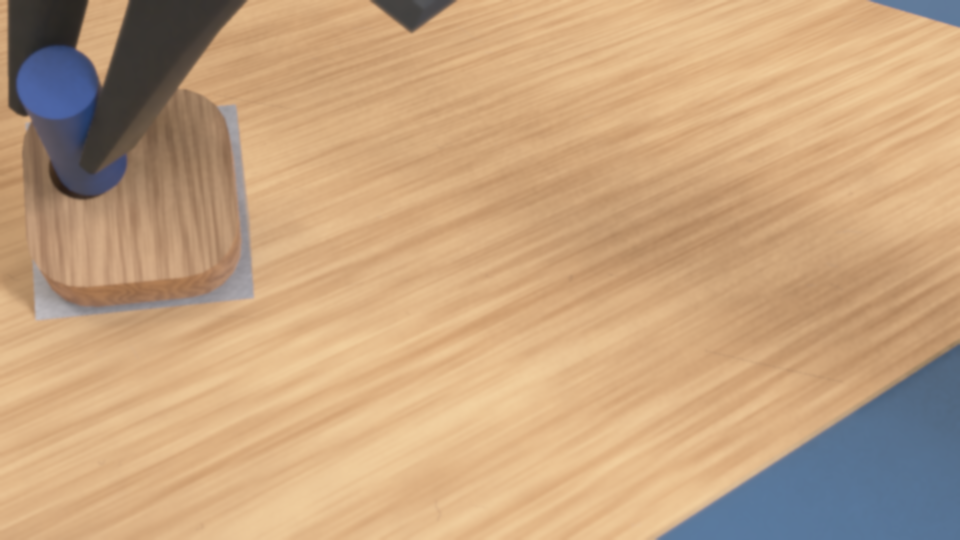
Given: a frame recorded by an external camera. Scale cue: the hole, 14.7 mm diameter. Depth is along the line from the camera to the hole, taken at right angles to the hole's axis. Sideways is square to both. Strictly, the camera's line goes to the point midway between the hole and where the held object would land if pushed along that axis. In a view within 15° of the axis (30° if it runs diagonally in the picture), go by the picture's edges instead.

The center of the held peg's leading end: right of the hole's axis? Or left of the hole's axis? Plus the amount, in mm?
1.8 mm right
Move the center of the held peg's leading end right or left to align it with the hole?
left
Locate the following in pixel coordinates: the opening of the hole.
x=84, y=166
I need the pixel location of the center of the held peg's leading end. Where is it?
x=91, y=162
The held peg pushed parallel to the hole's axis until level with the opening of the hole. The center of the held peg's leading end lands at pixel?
x=94, y=167
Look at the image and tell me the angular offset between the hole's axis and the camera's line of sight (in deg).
23
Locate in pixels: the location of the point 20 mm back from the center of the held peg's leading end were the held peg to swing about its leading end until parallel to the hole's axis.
x=76, y=125
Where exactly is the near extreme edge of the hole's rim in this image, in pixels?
x=97, y=197
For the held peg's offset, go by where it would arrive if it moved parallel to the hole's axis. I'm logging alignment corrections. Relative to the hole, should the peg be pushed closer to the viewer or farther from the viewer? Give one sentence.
It should be pushed farther from the viewer.
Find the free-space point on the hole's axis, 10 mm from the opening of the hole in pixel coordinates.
x=76, y=149
